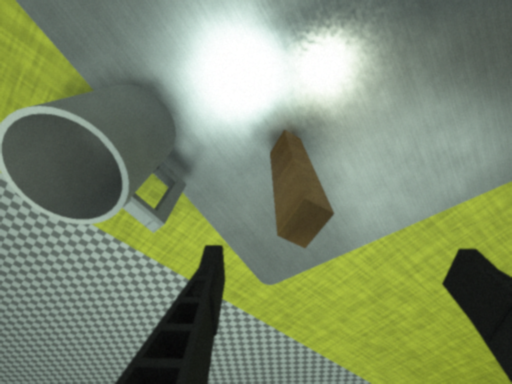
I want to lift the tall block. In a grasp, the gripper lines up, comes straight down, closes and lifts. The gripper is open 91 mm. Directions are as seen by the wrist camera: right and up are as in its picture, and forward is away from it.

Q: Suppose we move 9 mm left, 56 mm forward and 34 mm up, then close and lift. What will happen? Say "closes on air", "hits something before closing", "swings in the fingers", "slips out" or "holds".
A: holds

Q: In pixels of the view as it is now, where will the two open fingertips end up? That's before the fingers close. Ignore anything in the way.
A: (220, 184) and (367, 185)

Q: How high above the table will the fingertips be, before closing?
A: 82 mm

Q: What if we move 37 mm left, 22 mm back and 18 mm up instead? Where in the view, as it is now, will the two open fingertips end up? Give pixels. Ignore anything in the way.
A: (101, 225) and (382, 229)

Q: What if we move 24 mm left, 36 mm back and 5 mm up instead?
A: (119, 280) and (455, 285)

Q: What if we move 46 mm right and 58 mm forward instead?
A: (308, 238) and (454, 240)

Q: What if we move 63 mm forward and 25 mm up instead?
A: (236, 198) and (377, 200)
